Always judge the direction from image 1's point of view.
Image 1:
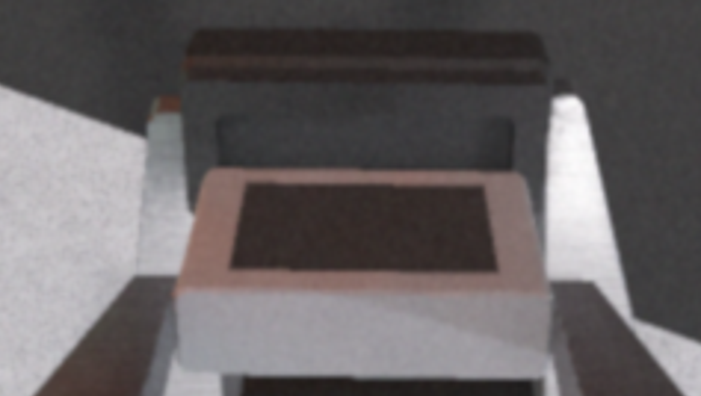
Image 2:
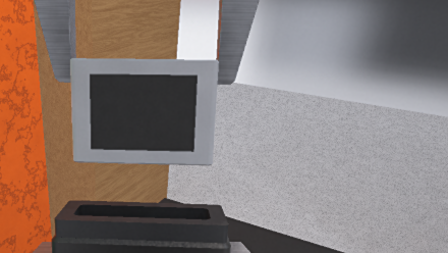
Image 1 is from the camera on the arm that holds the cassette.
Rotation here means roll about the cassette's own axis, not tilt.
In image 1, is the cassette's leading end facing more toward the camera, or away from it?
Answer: away
